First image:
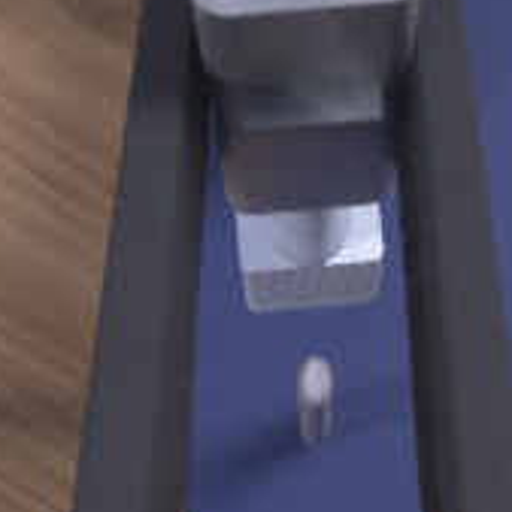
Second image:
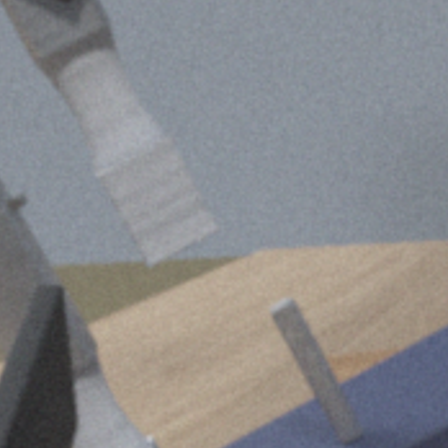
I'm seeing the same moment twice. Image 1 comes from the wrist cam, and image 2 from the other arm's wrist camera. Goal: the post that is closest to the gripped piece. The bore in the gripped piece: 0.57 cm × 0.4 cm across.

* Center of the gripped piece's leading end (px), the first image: (306, 235)
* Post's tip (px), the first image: (315, 380)
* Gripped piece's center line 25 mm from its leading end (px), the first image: (304, 166)
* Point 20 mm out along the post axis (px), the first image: (316, 343)
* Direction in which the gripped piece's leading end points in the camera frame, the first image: [0.01, 0.34, 0.94]
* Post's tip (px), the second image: (280, 302)
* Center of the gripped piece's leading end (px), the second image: (181, 245)
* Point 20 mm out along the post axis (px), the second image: (229, 207)
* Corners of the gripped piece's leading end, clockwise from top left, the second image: (144, 260), (211, 224), (220, 229), (148, 268)
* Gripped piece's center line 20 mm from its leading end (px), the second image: (127, 145)
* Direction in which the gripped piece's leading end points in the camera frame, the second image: [0.45, 0.85, 0.25]
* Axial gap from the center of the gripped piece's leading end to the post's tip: 18.2 mm
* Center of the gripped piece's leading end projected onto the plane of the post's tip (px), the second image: (229, 331)
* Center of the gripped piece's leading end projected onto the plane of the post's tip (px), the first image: (306, 277)
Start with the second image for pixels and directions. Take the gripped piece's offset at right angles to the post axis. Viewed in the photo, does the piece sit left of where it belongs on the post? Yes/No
Yes
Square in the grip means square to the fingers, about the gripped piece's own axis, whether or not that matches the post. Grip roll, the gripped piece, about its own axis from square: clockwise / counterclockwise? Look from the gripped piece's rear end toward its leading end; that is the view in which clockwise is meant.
Counterclockwise
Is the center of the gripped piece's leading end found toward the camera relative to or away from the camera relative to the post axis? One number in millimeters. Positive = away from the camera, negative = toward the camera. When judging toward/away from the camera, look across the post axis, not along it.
-0.6
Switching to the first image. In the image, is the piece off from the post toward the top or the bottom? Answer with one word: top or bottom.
top
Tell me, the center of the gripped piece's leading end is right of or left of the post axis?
Left
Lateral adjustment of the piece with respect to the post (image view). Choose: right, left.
Right
